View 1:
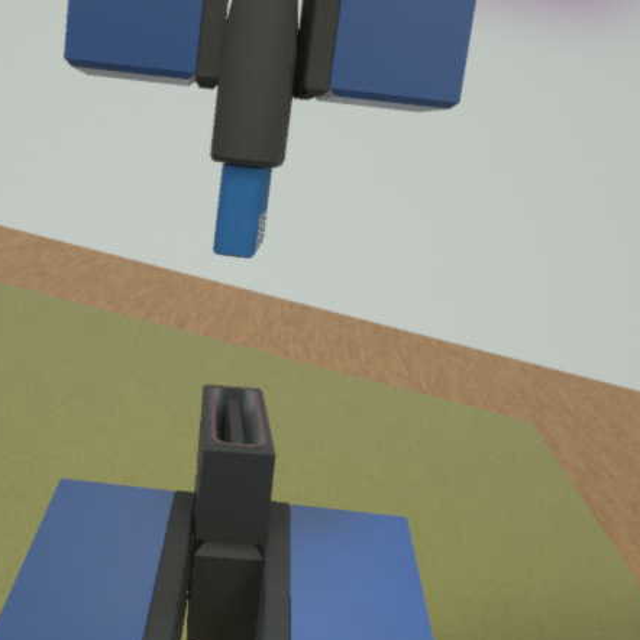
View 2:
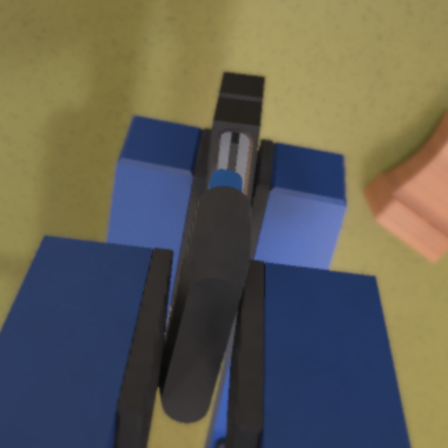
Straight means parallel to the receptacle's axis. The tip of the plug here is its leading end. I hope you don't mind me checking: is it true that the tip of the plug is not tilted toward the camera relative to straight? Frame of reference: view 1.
No
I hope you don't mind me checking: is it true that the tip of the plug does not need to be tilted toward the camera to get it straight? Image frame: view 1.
Yes
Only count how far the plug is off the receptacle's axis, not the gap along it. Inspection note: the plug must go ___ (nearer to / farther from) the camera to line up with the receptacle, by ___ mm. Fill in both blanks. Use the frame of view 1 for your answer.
Nearer to, 2.8 mm
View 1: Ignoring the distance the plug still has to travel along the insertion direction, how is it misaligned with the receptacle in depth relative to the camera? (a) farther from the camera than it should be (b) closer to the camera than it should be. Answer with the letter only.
a
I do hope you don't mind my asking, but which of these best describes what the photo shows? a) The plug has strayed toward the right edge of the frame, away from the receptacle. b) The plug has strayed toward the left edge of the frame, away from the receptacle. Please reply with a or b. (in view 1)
b
